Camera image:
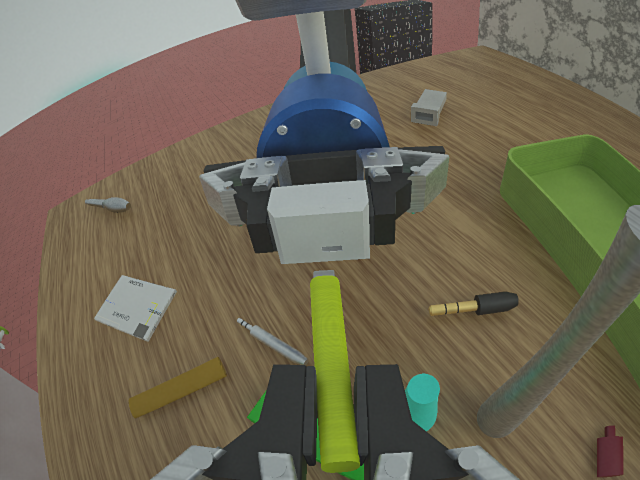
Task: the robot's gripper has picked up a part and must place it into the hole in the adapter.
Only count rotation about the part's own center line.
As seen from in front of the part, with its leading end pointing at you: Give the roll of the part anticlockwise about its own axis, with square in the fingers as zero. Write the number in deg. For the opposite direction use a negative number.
-1.3
